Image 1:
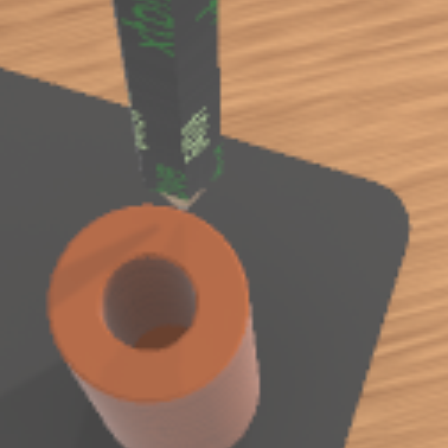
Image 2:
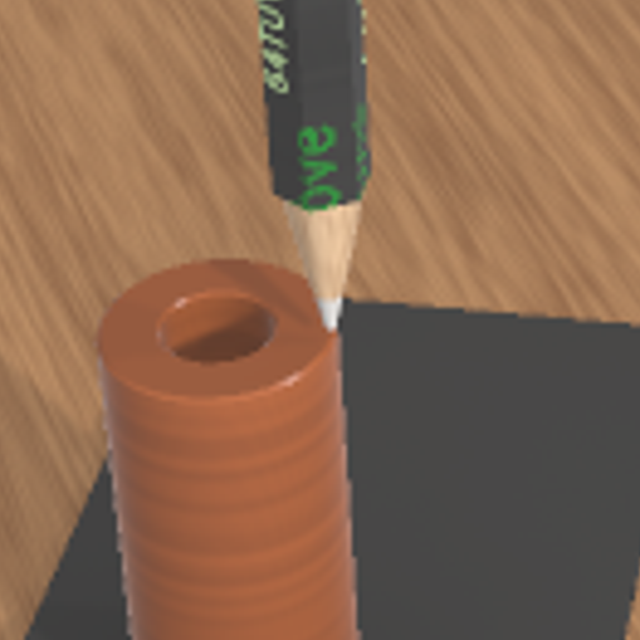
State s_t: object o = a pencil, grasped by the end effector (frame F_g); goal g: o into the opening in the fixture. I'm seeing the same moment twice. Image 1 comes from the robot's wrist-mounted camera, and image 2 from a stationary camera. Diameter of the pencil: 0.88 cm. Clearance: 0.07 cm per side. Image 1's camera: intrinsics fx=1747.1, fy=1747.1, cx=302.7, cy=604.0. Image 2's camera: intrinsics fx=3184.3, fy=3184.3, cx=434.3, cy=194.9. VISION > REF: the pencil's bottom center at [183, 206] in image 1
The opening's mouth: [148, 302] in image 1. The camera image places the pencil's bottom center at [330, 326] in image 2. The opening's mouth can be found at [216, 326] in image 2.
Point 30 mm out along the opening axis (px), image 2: [190, 36]
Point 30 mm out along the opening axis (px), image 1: [118, 220]
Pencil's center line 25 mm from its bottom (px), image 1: [175, 124]
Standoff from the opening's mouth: 2 mm
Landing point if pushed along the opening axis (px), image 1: [184, 211]
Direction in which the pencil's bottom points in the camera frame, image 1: [-0.04, 0.07, 1.00]
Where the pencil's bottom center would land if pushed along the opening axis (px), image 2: [331, 341]
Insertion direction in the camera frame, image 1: [0.00, 0.07, 1.00]
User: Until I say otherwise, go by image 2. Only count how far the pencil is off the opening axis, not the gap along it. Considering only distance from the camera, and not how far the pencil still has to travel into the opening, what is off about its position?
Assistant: It is too close to the camera
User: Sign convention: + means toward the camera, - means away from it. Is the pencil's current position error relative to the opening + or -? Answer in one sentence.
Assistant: The error is +.
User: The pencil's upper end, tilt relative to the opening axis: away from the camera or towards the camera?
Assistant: Towards
